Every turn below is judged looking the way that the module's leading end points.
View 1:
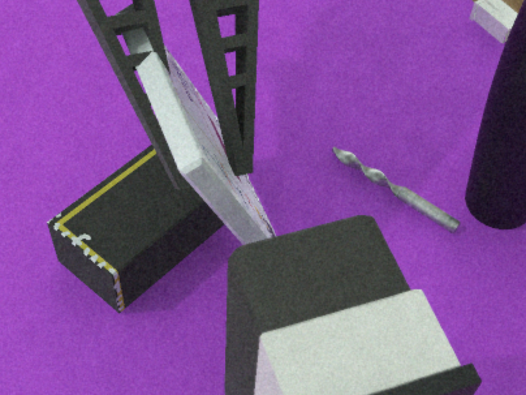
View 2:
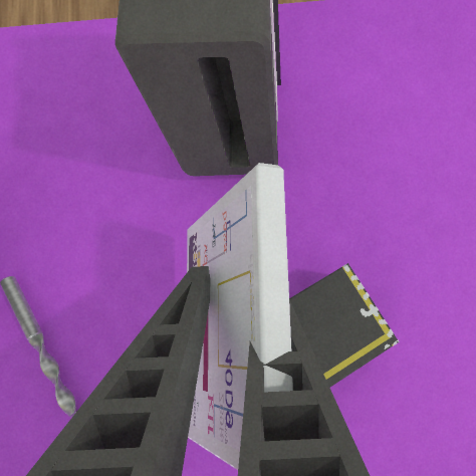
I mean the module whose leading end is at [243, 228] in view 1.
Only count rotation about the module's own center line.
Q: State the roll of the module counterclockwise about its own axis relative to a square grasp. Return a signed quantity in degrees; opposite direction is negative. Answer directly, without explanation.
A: -25
